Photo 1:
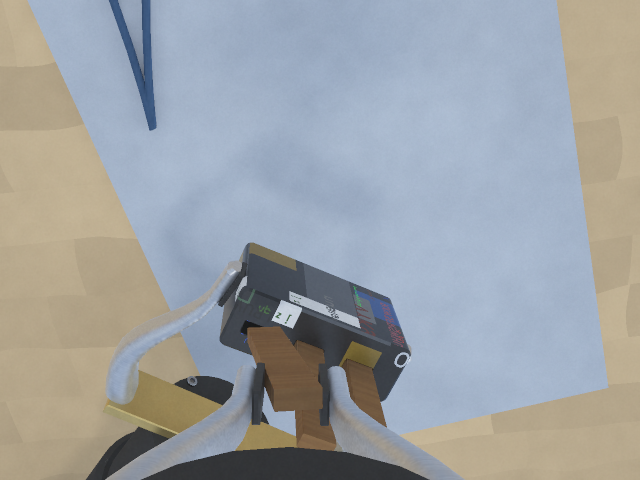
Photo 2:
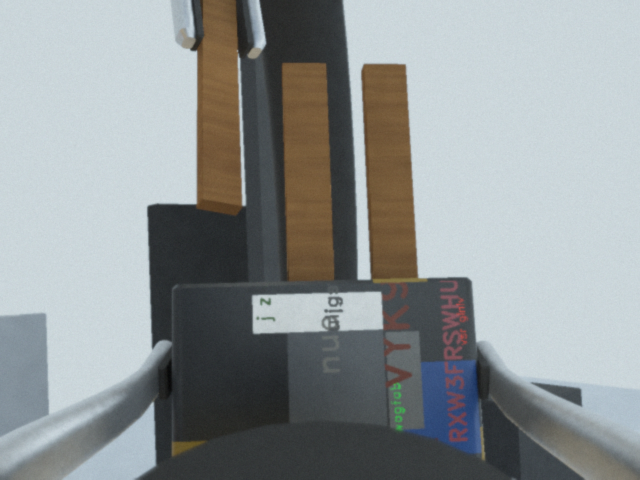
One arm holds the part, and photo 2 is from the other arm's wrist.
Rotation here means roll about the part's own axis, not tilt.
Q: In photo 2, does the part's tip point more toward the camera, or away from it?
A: toward
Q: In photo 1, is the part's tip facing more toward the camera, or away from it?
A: away
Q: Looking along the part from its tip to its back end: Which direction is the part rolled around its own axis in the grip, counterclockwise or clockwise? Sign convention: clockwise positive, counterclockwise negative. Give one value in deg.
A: 2
